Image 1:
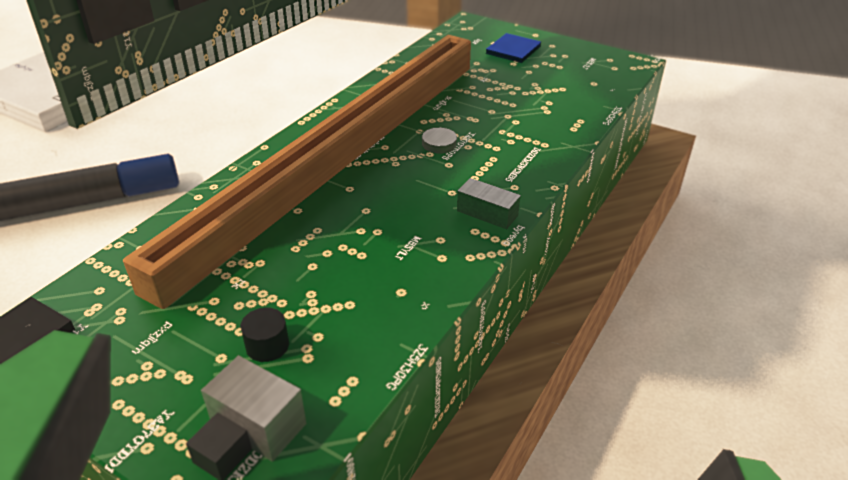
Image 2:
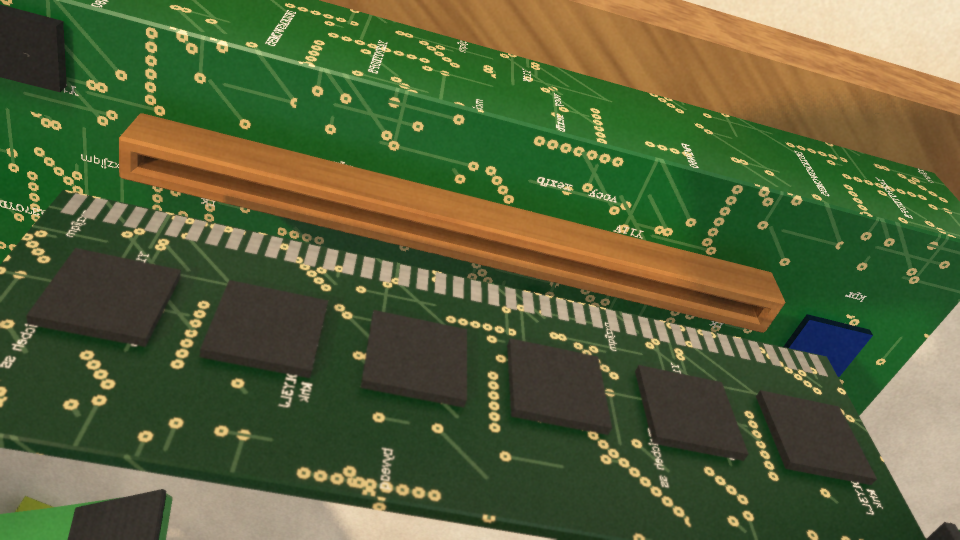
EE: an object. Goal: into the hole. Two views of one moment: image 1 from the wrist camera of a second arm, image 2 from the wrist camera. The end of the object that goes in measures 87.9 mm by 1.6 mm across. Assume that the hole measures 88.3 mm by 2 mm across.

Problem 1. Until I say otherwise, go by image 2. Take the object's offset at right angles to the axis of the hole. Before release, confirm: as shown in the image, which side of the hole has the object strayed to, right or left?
Right

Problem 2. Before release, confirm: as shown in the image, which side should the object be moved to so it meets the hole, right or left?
Left

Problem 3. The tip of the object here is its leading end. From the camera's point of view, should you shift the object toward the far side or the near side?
The far side

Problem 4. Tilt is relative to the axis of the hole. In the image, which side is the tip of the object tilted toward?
Left

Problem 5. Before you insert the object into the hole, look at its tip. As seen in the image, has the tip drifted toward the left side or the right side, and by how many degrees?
The left side, 2 degrees

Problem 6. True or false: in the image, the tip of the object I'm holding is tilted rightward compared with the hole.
False
